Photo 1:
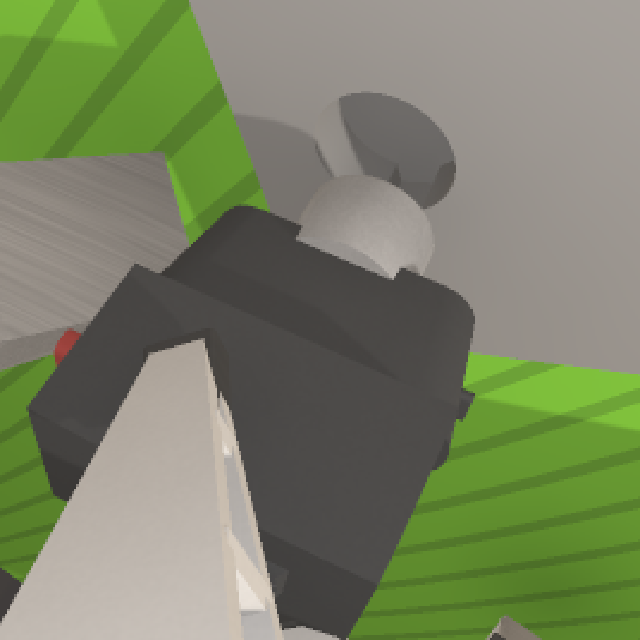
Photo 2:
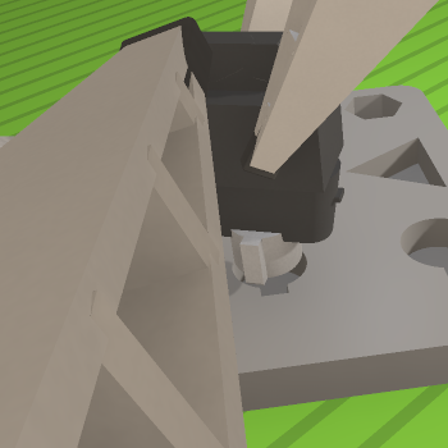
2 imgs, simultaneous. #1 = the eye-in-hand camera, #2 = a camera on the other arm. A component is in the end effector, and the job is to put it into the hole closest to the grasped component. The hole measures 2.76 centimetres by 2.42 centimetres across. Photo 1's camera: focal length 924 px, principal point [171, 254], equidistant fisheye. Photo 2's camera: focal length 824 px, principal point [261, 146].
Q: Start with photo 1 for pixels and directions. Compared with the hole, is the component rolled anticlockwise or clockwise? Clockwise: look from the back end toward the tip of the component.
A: Clockwise
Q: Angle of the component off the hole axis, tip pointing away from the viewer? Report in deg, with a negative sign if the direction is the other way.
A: -1
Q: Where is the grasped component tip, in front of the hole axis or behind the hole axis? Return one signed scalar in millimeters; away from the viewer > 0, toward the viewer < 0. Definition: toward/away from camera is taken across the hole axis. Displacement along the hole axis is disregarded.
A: 6.6
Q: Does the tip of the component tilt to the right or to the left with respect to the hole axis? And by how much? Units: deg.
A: Right, 2°
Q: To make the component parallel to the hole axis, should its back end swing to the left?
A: No
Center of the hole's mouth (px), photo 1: [383, 154]
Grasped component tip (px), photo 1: [373, 223]
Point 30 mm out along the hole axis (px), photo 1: [313, 287]
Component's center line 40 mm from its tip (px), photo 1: [263, 419]
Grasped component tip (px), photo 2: [268, 257]
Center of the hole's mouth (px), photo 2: [269, 264]
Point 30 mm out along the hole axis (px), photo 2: [262, 185]
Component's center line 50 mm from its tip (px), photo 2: [248, 114]
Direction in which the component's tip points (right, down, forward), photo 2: [0.11, 0.87, 0.48]
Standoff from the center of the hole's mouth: 8.3 mm
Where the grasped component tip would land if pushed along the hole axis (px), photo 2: [270, 278]
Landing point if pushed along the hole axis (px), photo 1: [390, 190]
